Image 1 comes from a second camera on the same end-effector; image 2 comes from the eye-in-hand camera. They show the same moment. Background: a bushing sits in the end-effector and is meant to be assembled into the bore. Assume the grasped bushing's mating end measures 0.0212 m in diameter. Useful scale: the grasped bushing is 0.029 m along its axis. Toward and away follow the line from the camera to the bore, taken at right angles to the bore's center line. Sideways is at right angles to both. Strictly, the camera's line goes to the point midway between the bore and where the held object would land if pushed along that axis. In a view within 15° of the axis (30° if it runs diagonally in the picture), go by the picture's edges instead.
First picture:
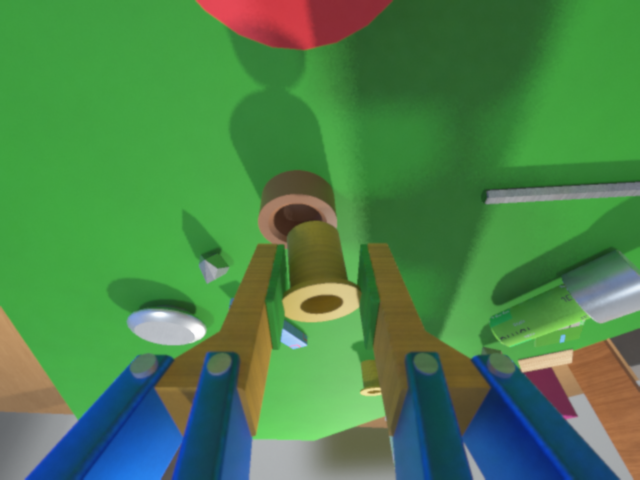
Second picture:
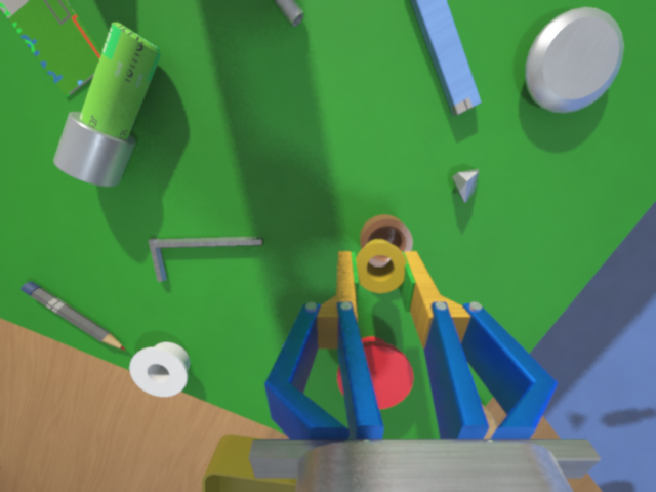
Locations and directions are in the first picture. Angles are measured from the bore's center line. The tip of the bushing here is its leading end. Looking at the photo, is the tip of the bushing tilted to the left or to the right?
To the left.
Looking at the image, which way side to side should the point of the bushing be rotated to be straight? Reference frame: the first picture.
Right
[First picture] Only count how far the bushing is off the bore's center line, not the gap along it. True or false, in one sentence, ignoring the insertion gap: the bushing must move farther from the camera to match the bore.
True, it must move farther from the camera.
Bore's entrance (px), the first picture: [297, 225]
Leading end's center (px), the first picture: [313, 238]
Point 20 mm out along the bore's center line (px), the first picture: [297, 261]
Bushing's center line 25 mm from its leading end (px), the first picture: [320, 294]
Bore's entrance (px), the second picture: [386, 244]
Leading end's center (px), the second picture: [378, 255]
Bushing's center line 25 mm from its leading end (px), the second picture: [380, 266]
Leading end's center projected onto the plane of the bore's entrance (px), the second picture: [376, 249]
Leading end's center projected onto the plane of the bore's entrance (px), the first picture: [312, 218]
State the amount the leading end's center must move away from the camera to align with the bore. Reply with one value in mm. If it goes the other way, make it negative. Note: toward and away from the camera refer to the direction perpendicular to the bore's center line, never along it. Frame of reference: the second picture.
-0.8
